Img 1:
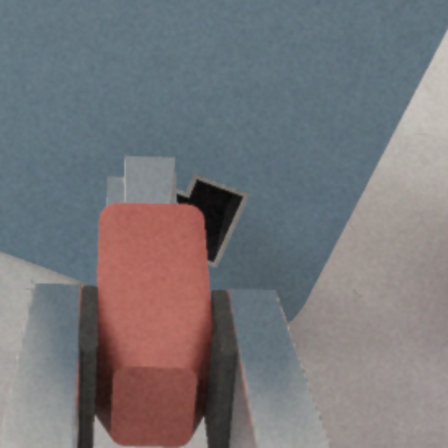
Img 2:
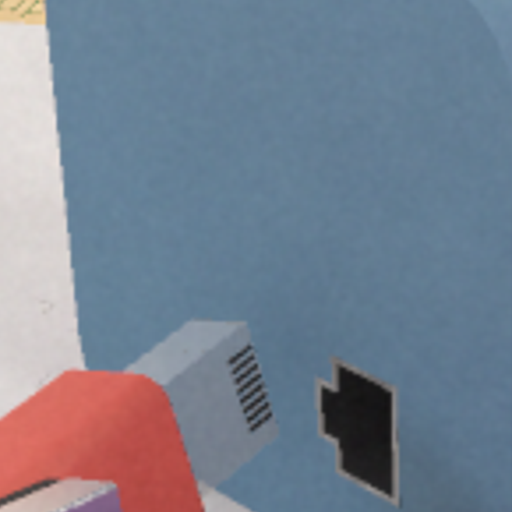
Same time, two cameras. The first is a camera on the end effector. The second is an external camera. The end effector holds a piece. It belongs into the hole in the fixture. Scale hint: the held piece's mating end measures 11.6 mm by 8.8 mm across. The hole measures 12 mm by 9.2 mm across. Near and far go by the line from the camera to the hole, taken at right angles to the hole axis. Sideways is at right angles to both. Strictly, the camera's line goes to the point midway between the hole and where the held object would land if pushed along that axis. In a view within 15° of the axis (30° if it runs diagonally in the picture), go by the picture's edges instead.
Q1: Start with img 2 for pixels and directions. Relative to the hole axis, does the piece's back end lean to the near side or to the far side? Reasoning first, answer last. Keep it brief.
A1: If it were straight, the piece would be seen about 56° from end-on
It's seen about 49° from end-on
Its back end leans 56 - 49 = 7° to the near side, so its leading end points to the far side
Answer: Near side

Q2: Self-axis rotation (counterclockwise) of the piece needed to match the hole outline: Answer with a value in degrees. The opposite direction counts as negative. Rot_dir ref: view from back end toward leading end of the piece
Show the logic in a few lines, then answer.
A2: Across its leading end, its midline runs from [220, 319] to [253, 430]
Matched to the hole, that would run from [233, 322] to [240, 427]
So it's rolled about 16° counterclockwise
Answer: -16

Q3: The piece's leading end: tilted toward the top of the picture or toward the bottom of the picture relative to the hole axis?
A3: Up

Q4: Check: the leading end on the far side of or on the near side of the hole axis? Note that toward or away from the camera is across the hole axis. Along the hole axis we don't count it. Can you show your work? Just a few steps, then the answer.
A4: Img 2: leading end at [237, 375], hole at [365, 431]
Img 1: leading end at [147, 192], hole at [205, 221]
Let g be the gap along the axis, d the offset away from img 2's camera, and s the offset downward in img 2
s ≈ -10.4 mm
In img 2 it looks 7.5 mm out along the axis: 0.81 g + 0.58 d + 0.02 s = 7.5
In img 1 it looks -8.6 mm across the axis (right is positive): -0.83 d + 0.56 s = -8.6
Solving: g = 7.1 mm, d = 3.3 mm
Answer: Far side
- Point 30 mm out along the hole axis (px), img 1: [174, 344]
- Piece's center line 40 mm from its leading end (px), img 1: [152, 386]
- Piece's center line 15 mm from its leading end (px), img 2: [137, 454]
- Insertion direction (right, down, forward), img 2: [0.72, -0.38, 0.58]
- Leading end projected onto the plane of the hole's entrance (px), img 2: [291, 344]
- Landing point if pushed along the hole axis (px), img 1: [155, 166]
